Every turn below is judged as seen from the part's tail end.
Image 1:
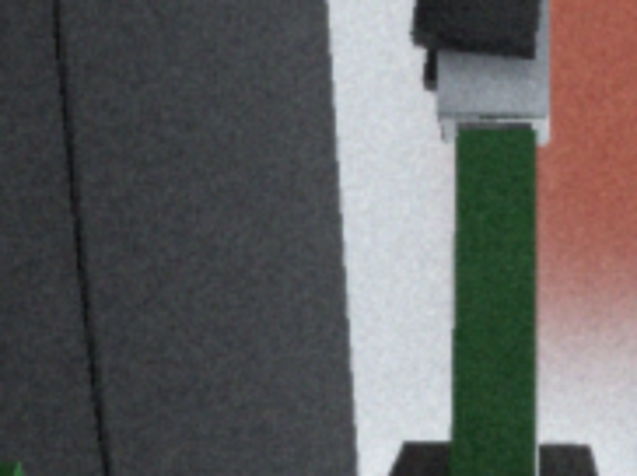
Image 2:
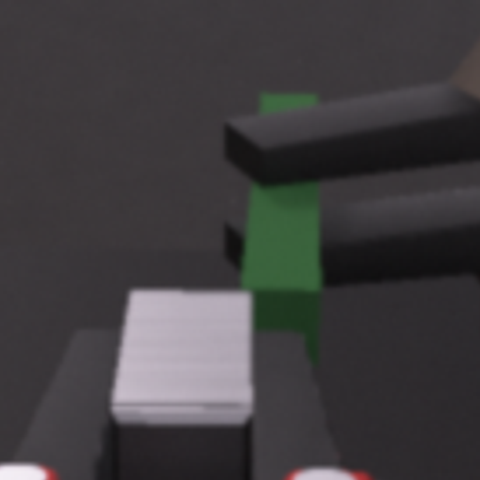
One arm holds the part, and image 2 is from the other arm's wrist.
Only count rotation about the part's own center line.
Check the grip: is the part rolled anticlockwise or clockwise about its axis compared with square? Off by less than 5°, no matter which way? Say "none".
none

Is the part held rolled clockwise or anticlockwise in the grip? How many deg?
0.0°
